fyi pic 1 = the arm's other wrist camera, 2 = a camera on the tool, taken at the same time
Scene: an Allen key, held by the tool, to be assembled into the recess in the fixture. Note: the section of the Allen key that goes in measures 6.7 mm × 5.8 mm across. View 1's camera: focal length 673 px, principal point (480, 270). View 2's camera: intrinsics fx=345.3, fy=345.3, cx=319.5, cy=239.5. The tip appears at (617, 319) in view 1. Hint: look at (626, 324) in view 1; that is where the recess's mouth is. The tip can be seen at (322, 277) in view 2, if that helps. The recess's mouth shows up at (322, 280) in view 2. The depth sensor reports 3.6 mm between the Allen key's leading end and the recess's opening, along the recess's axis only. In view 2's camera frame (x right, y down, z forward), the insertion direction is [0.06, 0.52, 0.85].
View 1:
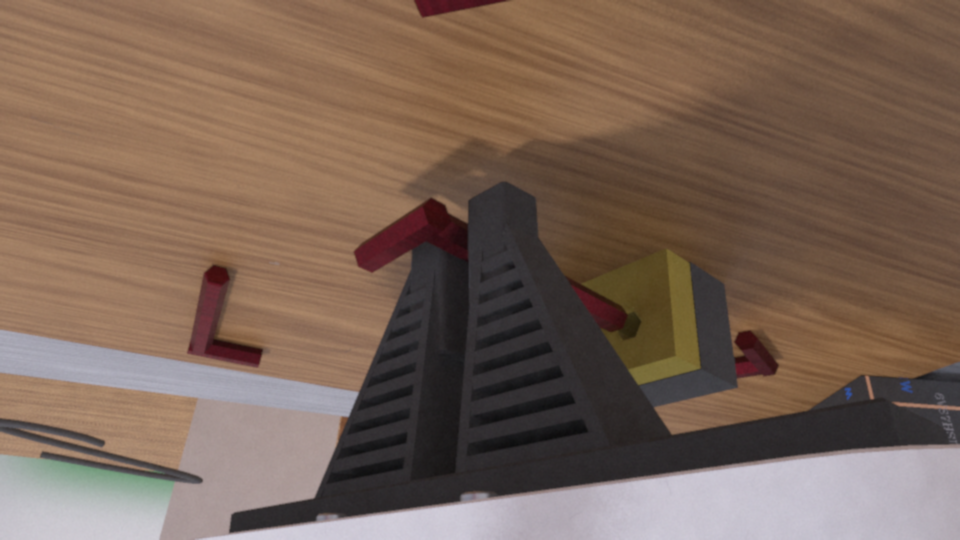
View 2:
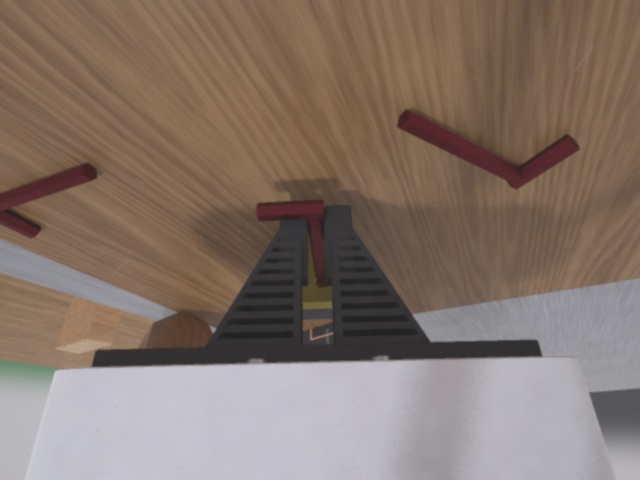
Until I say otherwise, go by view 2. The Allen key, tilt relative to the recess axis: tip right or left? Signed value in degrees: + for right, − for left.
0
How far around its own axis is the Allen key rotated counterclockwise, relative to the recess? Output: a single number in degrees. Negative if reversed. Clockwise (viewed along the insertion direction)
0
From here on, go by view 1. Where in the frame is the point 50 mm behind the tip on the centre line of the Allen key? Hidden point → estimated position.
(449, 233)
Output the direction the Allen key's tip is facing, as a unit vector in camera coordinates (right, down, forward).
[0.75, 0.37, 0.56]
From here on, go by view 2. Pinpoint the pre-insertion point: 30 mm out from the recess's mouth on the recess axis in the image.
(318, 250)
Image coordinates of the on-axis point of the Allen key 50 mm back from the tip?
(315, 218)
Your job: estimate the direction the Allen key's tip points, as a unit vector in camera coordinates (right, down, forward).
[0.06, 0.52, 0.85]
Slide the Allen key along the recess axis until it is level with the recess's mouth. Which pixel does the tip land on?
(322, 280)
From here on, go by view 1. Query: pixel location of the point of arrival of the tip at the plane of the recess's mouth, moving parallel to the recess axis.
(627, 324)
